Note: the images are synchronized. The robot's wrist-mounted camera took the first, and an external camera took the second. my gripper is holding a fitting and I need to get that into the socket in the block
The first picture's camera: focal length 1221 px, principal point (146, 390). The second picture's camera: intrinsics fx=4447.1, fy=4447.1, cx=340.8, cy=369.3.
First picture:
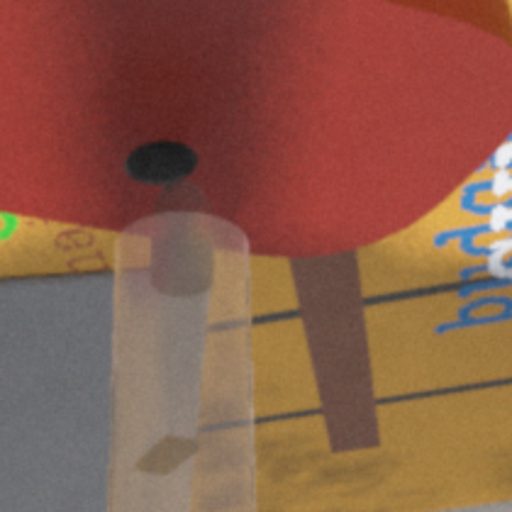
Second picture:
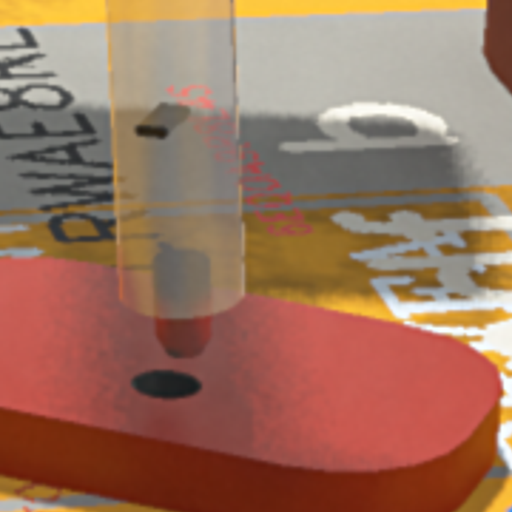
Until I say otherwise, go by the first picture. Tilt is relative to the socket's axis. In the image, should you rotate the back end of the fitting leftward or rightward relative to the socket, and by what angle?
Rightward, 5°
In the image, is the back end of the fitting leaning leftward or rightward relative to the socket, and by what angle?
Leftward, 5°
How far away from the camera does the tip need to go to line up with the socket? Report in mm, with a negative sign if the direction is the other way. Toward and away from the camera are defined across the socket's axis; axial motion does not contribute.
0
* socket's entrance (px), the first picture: (161, 163)
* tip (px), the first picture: (181, 191)
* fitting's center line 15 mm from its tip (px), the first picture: (181, 361)
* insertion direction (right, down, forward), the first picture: [-0.08, -0.90, 0.43]
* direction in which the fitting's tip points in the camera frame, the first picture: [0.01, -0.91, 0.42]
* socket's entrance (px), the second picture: (166, 384)
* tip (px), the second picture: (184, 350)
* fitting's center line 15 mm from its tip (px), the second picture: (177, 184)
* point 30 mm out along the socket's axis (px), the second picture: (184, 45)
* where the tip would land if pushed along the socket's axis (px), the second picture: (183, 384)
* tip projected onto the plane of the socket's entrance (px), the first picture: (178, 160)
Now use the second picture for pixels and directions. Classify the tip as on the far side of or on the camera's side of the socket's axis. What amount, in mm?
0 mm
